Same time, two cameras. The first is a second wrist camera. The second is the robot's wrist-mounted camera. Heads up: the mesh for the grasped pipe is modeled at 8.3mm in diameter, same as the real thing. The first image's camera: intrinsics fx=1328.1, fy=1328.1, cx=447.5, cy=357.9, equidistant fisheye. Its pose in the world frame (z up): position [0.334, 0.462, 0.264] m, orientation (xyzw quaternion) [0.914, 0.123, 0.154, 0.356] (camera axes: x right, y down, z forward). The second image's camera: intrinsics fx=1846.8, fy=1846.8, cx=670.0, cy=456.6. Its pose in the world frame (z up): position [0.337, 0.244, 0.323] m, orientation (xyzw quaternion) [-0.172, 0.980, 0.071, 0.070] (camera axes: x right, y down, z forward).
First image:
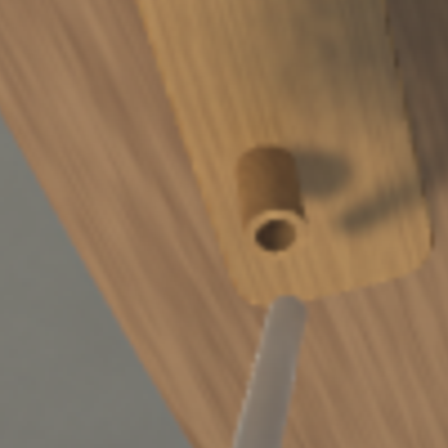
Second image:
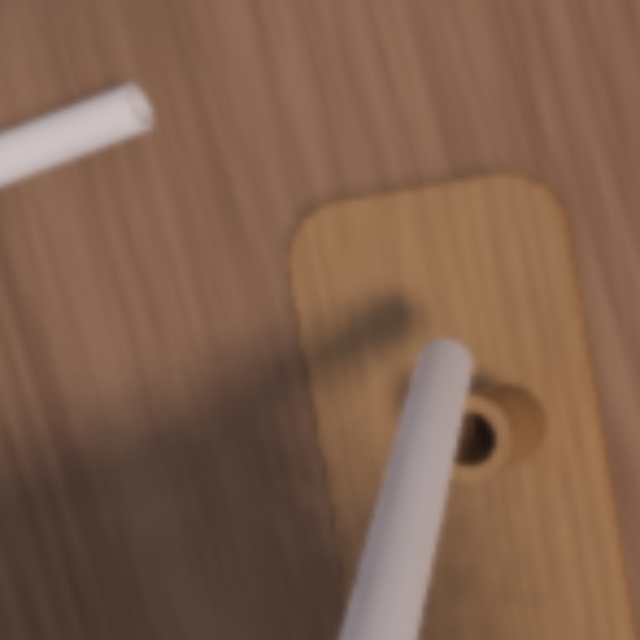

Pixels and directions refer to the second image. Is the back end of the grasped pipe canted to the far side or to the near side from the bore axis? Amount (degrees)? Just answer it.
Near side, 4°

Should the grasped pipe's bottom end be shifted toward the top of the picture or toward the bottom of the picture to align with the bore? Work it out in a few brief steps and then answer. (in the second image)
Tip at (444, 364), bore at (468, 438)
Gap along the axis ≈ 10.7 mm
Pushed straight in, it lands at (464, 360)
Its miss has a component of 76.6 px toward the top of the picture
Scale that way ≈ 6.42 px/mm
Offset = 76.6 / 6.42 = 11.9 mm
So: Down

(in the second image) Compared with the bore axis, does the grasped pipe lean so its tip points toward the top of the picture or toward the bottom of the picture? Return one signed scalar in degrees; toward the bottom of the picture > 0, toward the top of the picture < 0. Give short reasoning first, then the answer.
Tip at (444, 364)
50 mm back along its center line: (407, 518)
If it were straight, that would be at (330, 391)
The difference has a component of 144.6 px toward the bottom of the picture
At about 8.04 px/mm, that's 144.6 / 8.04 = 18.0 mm
Its back end leans asin(18.0 / 50) = 21° that way, so its tip points toward the top of the picture
So: -21

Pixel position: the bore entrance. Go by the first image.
(276, 236)

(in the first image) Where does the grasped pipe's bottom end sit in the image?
(287, 312)

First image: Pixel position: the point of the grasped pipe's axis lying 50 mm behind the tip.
(262, 425)

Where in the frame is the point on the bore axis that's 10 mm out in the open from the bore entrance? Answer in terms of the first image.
(280, 266)

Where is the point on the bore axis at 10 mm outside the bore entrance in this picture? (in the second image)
(450, 445)

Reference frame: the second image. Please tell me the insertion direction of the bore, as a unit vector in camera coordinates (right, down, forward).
[0.16, -0.11, 0.98]

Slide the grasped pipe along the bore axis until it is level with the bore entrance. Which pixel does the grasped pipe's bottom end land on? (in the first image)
(282, 279)
